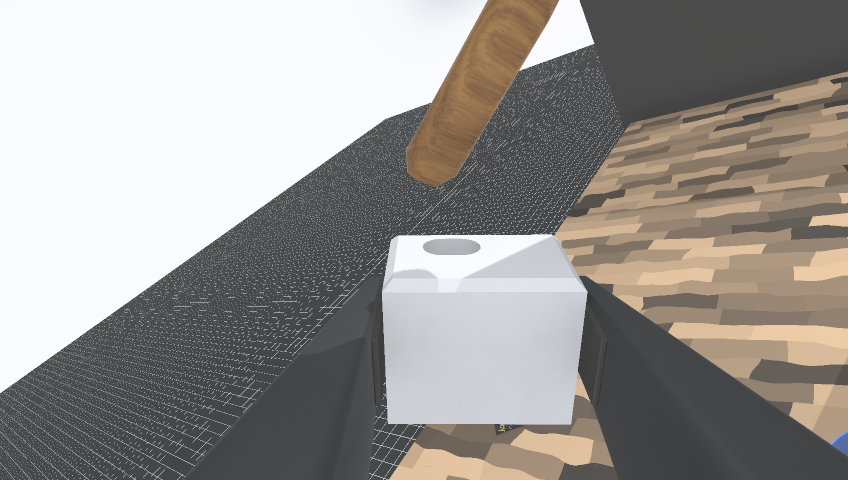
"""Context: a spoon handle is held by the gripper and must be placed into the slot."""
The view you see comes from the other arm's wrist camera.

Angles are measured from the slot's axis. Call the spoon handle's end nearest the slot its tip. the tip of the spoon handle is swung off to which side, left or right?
left
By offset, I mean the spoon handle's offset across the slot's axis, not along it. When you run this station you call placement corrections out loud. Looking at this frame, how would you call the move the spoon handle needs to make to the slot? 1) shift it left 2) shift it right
2
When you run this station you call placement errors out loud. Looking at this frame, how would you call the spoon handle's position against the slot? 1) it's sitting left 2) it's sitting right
1
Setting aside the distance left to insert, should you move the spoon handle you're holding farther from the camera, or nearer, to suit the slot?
Farther
